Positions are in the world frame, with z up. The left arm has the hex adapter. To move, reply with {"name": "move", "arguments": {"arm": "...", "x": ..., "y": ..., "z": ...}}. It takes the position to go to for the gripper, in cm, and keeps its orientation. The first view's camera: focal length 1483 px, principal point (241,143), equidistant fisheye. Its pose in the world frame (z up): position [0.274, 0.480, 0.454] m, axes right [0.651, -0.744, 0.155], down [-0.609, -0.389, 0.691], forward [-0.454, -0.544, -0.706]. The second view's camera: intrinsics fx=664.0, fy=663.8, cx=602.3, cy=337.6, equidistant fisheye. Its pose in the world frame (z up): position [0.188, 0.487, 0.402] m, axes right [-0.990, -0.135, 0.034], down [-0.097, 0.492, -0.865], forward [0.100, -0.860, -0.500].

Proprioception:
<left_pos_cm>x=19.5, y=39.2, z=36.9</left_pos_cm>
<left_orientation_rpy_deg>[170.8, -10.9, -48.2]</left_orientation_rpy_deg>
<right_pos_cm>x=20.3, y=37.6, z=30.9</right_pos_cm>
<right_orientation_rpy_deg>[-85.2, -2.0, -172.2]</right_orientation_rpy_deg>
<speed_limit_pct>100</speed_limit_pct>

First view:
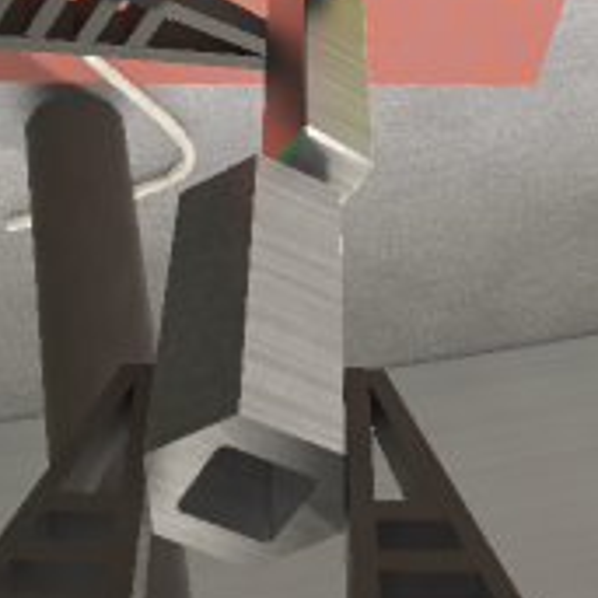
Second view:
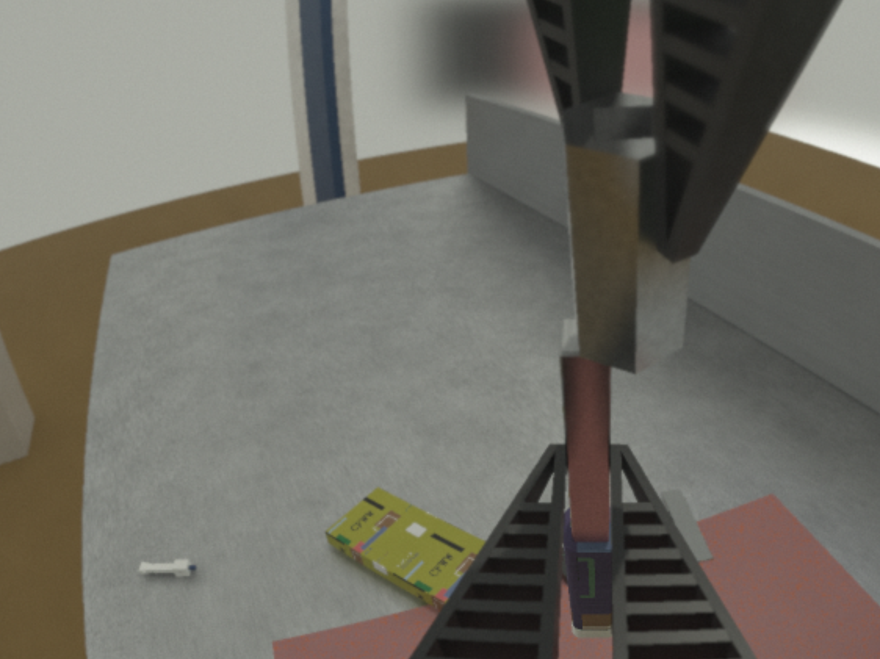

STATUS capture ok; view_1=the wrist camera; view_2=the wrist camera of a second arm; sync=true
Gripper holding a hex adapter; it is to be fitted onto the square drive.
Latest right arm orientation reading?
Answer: [-85.2, -2.0, -172.2]
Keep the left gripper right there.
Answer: {"name": "move", "arguments": {"arm": "left", "x": 19.5, "y": 39.2, "z": 36.9}}
